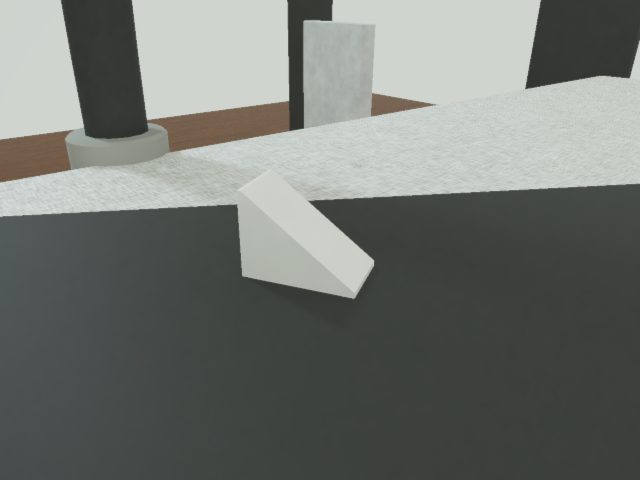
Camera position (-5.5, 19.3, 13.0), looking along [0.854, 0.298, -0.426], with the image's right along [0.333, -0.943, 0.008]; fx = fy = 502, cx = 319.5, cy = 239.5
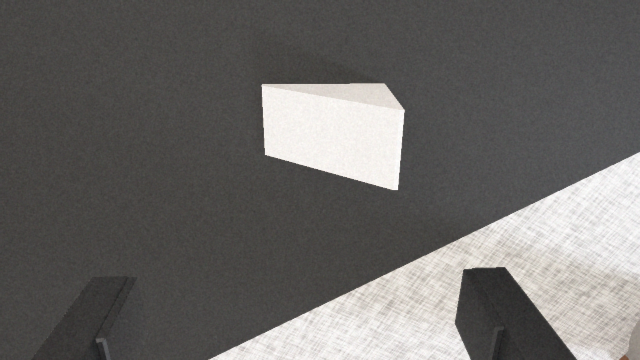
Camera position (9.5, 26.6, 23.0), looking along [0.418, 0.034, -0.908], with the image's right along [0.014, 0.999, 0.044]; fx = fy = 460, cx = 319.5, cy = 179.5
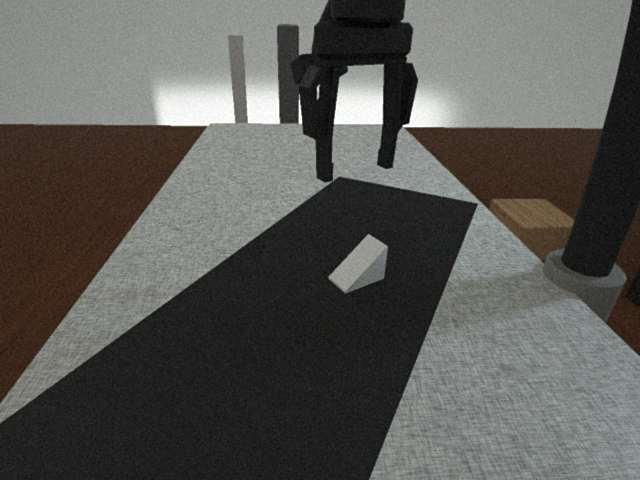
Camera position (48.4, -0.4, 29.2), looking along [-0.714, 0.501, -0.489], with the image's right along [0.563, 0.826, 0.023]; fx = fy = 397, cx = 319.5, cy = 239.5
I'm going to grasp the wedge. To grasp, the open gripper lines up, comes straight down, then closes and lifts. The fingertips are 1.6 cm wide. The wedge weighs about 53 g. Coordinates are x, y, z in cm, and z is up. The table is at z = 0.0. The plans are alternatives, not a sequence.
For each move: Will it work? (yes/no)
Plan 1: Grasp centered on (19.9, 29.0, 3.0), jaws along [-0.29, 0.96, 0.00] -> no
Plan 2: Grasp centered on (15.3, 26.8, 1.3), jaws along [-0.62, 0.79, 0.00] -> no
